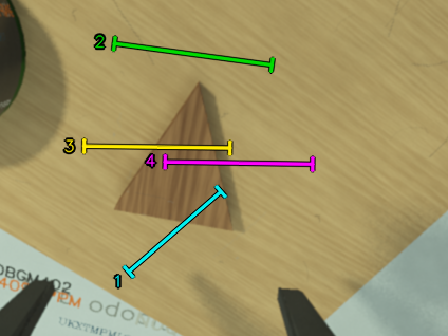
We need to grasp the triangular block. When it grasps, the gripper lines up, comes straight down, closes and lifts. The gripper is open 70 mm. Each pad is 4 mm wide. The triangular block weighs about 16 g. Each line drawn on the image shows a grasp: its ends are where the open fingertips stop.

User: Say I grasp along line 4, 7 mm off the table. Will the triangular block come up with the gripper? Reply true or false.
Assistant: false
